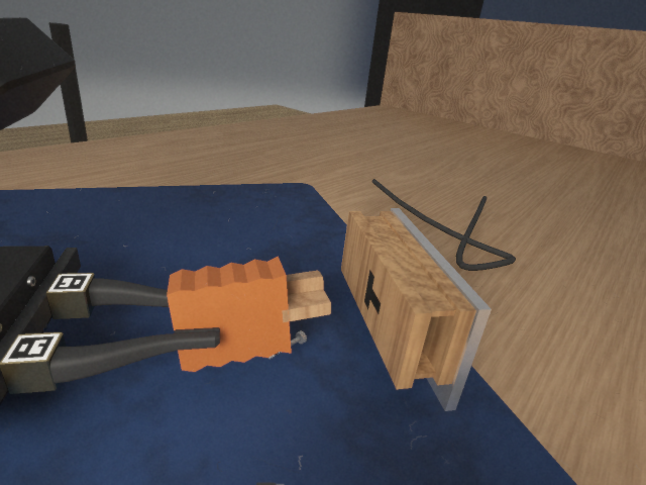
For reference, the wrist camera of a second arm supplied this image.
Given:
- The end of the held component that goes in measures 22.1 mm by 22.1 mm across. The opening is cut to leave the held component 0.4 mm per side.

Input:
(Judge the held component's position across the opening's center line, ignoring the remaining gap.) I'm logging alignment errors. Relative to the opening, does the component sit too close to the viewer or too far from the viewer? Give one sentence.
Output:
It sits too close to the viewer.
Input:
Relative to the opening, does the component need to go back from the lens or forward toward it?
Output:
Back from the lens, 6.2 mm.
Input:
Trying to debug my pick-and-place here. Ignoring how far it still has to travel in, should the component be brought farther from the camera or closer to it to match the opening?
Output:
Farther
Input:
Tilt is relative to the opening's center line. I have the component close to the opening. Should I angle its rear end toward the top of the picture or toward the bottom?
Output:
Top
